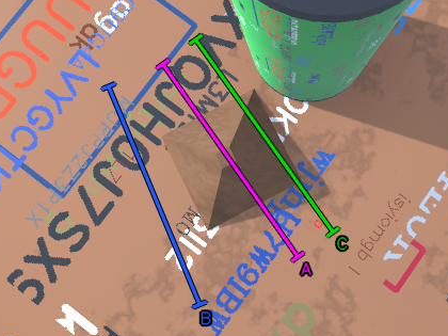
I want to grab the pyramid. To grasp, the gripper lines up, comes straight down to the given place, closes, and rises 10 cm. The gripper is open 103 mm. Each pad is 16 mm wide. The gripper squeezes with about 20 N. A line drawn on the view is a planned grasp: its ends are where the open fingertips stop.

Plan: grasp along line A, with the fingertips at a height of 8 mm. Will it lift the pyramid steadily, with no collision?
No.
